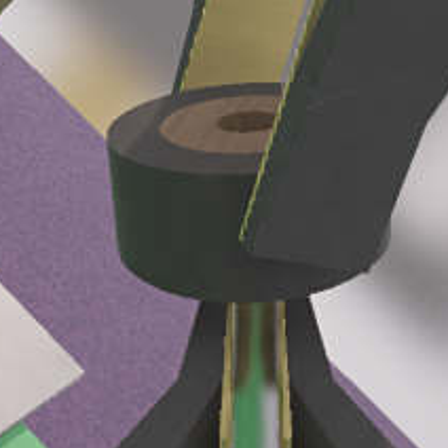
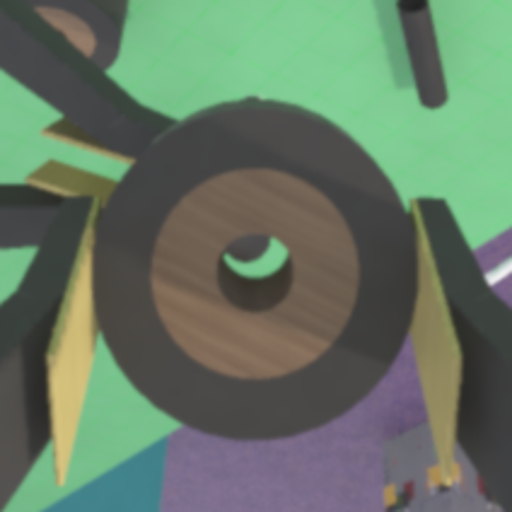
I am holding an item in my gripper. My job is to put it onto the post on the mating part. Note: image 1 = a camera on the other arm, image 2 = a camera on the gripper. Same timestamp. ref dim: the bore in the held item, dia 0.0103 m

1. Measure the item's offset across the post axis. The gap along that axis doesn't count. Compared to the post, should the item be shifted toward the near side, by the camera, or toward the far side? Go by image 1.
Toward the near side, 1.4 mm.
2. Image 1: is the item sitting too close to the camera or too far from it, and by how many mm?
too far from the camera, 1.4 mm
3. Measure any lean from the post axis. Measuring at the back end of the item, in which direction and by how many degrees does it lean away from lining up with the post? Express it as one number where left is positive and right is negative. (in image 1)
+3°
